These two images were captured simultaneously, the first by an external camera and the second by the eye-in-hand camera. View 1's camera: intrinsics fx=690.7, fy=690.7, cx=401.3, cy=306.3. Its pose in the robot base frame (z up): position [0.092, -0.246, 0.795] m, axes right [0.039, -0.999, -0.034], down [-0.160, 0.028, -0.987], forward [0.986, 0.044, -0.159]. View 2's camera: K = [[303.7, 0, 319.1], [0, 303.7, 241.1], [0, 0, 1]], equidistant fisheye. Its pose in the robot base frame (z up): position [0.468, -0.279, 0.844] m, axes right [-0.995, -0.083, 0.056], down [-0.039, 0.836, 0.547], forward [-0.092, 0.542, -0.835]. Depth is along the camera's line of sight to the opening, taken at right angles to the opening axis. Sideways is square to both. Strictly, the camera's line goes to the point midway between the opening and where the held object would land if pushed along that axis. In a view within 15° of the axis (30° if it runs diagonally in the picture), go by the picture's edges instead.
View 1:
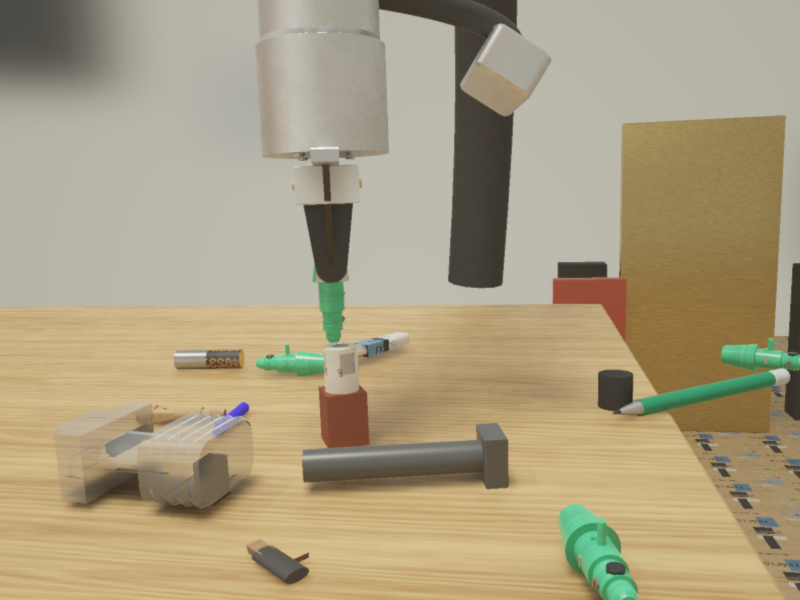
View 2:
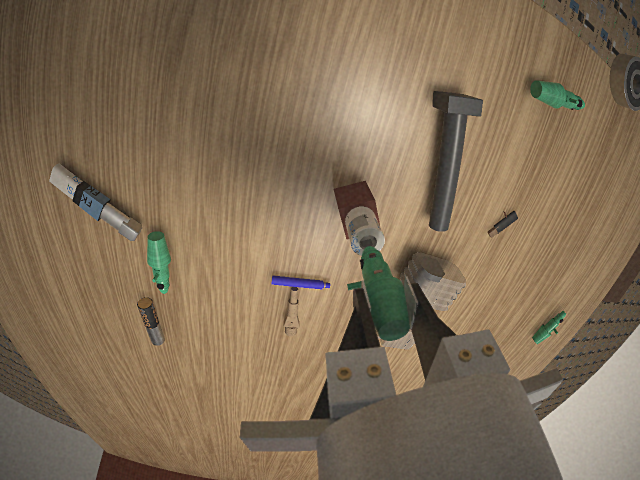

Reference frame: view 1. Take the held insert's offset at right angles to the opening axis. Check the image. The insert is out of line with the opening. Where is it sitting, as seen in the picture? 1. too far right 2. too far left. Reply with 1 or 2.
2
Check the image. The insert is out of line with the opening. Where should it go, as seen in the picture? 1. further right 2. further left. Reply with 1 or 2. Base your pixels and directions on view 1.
1
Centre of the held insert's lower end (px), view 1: (333, 341)
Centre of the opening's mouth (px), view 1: (340, 345)
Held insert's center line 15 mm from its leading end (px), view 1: (332, 312)
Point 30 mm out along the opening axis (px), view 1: (337, 286)
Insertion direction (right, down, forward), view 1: [0.03, 0.99, 0.16]
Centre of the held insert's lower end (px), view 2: (369, 250)
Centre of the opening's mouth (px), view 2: (368, 242)
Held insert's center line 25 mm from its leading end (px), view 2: (379, 283)
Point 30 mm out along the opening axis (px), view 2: (381, 282)
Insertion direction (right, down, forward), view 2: [-0.06, -0.55, 0.84]
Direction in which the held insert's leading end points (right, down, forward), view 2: [-0.06, -0.55, 0.84]
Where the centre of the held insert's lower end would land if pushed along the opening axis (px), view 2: (368, 248)
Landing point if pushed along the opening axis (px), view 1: (333, 346)
